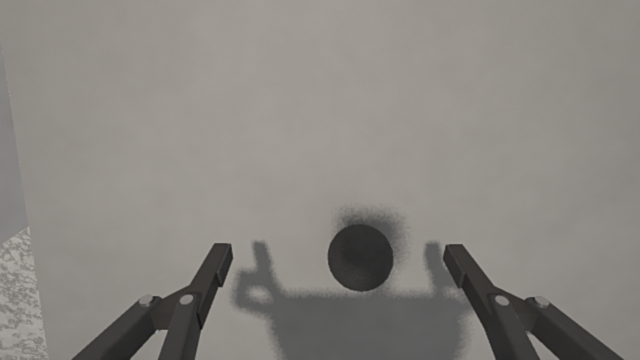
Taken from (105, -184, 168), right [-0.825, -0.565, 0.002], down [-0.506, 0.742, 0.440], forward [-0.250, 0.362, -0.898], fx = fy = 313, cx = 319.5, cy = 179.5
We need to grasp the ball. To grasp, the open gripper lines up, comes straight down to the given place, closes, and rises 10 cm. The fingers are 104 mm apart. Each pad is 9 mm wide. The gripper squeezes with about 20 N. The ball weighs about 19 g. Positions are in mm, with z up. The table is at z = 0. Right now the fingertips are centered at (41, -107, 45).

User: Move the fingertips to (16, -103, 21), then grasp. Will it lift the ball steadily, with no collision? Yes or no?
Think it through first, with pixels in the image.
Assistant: Open fingertips: (278, 248) and (455, 248)
Their height above the table: 21 mm
Way in: clear.
The fingers overlap it by 18 mm from their tips.
Width at the pads: 37 mm
Once gripped, the pads press on it about 15° from head-on.
Weight: about 19 g
Center of mass: (360, 257), 8 mm horizontally from the middle of where it's gripped
The pads can hold that.
Answer: Yes
